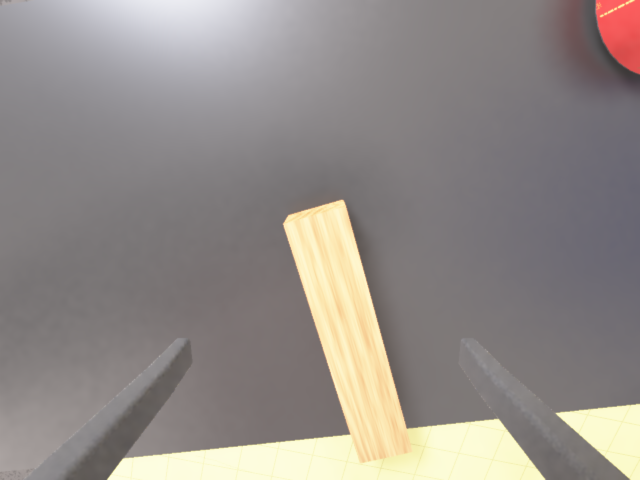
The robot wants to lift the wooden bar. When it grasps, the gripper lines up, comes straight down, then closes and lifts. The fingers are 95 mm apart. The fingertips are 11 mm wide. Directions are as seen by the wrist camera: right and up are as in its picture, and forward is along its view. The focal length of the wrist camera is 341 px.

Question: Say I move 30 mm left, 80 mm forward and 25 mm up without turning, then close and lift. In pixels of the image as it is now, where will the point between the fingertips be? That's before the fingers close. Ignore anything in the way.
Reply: [271, 265]

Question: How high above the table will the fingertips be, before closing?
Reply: 16 mm

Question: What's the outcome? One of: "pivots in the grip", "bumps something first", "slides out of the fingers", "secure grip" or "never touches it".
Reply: bumps something first
